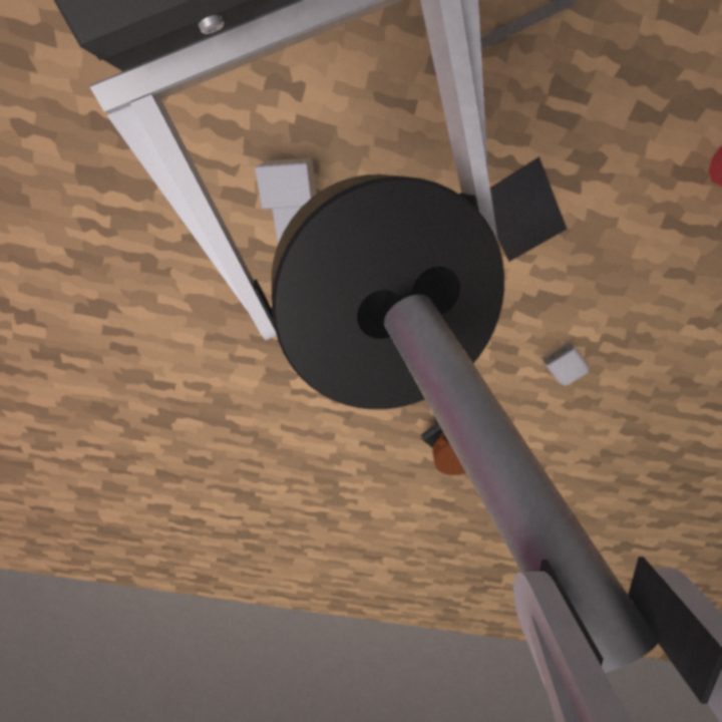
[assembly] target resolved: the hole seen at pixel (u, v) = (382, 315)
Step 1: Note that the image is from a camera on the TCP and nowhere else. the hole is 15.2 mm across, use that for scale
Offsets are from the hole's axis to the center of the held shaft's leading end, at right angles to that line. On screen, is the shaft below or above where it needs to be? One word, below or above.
above
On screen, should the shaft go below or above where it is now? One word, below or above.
below
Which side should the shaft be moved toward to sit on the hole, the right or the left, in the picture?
left
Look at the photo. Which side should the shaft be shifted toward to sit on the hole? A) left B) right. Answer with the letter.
A
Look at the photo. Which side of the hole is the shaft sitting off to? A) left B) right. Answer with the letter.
B
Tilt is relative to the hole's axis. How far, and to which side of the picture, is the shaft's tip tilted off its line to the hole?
11° to the left
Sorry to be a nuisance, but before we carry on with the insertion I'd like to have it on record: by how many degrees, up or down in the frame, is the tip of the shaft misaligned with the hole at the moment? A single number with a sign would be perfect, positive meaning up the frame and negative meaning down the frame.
+27°
